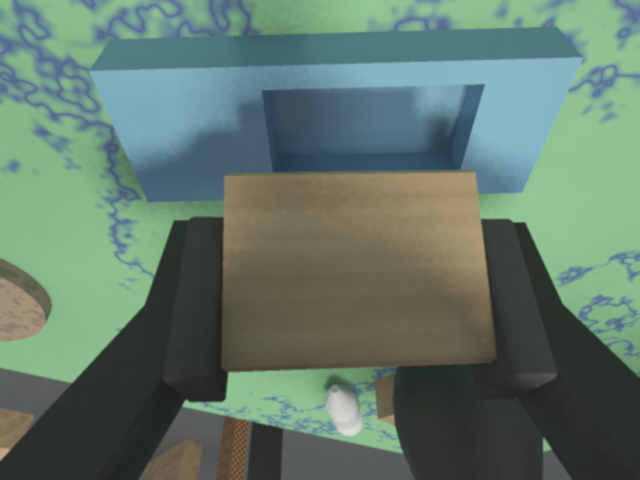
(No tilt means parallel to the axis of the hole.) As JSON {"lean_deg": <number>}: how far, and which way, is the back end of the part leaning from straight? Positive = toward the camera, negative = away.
{"lean_deg": -28}

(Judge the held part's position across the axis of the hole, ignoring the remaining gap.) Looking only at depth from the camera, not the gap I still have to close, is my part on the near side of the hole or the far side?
It's on the near side.

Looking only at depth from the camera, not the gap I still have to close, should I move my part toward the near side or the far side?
Toward the far side.

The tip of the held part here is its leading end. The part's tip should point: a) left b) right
a

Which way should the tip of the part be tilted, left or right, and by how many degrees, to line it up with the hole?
Left, 3 degrees

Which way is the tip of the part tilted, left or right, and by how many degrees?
Right, 3 degrees

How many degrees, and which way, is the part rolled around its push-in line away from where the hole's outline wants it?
3° clockwise.

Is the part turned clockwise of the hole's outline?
Yes.

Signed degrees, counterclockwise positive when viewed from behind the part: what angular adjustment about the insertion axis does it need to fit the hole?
+3

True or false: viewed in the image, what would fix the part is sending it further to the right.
True

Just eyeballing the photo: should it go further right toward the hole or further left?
It should go further right.
